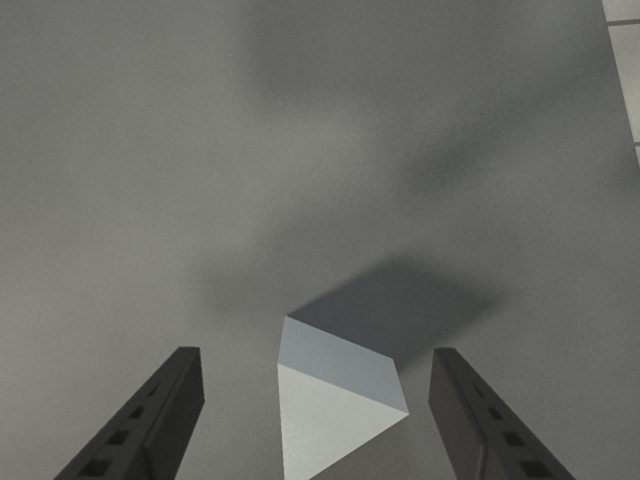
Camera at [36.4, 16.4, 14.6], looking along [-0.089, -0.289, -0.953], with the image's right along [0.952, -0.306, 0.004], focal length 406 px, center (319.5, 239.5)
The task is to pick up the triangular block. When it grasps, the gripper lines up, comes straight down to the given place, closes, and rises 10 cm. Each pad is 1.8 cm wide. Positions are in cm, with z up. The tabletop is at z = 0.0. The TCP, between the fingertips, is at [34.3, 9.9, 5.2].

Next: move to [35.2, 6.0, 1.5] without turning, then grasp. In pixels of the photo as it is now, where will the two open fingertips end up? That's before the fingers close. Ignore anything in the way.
[291, 390] and [452, 390]

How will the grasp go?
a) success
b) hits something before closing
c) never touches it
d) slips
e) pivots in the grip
b

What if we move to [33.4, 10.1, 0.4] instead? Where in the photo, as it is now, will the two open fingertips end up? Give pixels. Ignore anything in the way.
[214, 297] and [375, 298]
